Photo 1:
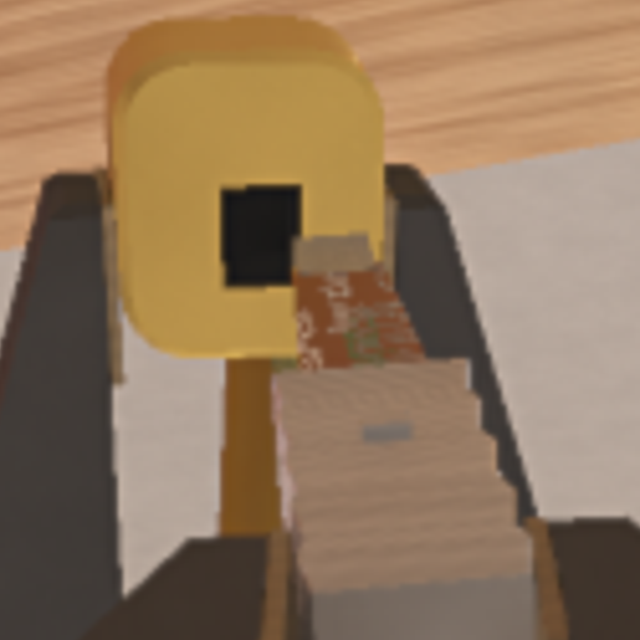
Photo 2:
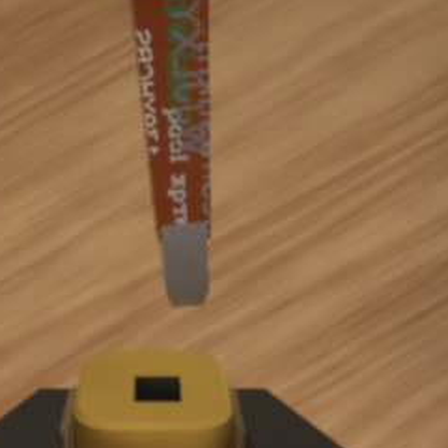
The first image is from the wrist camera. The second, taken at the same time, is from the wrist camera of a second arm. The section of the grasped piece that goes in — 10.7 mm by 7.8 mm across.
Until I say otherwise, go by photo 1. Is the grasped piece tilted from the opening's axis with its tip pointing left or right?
right
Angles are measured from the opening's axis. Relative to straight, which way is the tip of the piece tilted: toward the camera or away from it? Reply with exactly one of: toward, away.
away
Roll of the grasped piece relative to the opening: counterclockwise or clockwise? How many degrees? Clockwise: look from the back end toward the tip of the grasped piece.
counterclockwise, 4 degrees
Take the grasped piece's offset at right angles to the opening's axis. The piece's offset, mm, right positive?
5.6 mm
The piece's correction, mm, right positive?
-5.6 mm
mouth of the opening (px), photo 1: (261, 237)
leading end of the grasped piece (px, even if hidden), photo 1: (331, 275)
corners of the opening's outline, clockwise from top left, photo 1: (219, 186), (301, 184), (301, 286), (222, 289)
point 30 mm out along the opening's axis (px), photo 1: (298, 335)
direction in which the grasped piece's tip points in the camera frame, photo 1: [-0.13, -0.48, 0.87]
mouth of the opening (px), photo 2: (157, 388)
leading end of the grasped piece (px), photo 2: (186, 300)
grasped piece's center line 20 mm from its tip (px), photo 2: (179, 190)
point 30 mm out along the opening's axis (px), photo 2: (158, 237)
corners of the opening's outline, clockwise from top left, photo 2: (134, 376), (180, 376), (181, 402), (133, 402)
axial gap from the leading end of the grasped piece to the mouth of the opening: 17.6 mm
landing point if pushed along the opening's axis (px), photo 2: (184, 385)
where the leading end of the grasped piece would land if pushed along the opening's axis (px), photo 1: (308, 222)
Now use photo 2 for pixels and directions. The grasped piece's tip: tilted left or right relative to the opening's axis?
right
